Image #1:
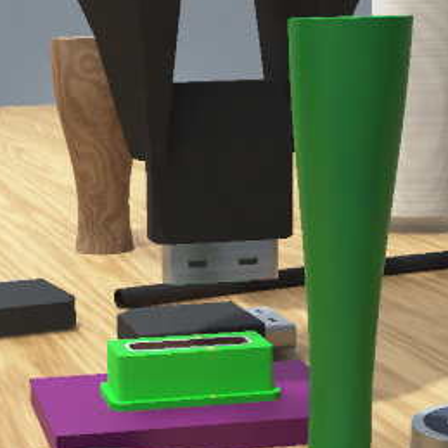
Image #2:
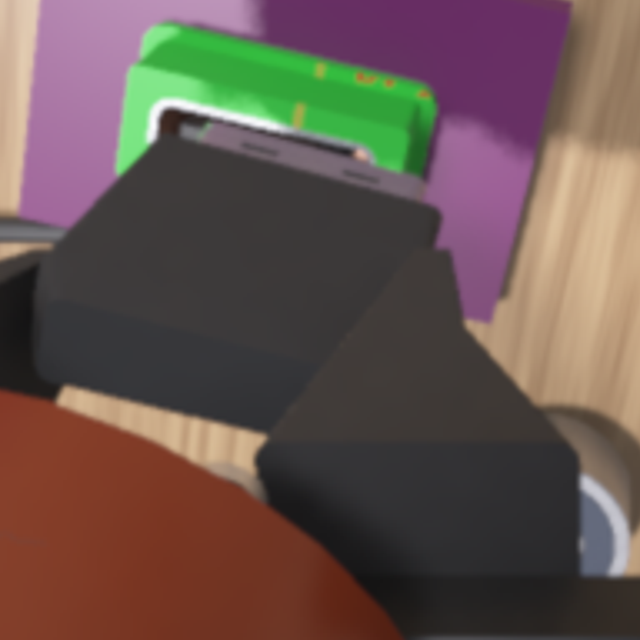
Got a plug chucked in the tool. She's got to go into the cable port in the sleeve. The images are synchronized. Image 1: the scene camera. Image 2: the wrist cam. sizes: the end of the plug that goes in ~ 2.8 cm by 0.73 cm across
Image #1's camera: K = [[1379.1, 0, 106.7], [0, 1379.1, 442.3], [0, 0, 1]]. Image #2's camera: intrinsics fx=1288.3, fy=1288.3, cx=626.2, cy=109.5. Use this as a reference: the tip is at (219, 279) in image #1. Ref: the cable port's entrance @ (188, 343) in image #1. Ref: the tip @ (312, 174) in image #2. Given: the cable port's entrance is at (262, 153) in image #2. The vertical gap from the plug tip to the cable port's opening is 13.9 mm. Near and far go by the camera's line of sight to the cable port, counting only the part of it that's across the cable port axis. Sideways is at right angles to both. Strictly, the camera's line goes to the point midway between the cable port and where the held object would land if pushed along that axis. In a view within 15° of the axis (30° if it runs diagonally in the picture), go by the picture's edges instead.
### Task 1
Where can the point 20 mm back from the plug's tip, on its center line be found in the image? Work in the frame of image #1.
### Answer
(219, 196)

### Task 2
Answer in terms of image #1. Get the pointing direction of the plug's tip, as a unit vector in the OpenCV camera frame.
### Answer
[0.03, 0.96, 0.28]

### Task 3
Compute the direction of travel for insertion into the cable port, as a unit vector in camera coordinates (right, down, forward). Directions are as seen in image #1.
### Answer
[0.03, 0.95, 0.30]

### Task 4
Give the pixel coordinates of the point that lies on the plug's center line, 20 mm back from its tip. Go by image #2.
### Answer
(271, 246)

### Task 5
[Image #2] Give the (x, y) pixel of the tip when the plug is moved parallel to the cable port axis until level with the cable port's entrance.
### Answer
(336, 132)

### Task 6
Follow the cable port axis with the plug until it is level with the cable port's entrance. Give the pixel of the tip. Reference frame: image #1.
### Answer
(220, 335)

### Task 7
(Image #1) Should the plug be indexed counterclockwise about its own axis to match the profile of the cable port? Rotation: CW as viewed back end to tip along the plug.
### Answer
Yes

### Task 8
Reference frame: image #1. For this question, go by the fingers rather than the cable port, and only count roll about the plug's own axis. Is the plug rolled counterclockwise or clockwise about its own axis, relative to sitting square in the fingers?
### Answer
Clockwise

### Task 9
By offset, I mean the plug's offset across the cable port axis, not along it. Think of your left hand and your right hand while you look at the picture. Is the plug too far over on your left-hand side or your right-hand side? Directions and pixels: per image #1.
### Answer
It's too far over on the right-hand side.

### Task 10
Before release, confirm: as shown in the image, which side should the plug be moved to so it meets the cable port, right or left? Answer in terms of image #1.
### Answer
Left

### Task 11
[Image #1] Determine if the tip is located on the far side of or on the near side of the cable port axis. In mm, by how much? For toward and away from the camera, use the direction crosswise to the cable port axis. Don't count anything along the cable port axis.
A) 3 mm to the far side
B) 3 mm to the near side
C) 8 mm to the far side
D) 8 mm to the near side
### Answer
C

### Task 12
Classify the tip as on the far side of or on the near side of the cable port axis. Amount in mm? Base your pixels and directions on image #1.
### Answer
Far side, 8 mm

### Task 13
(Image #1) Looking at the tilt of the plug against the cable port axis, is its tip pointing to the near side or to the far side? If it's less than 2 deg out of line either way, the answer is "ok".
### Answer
ok
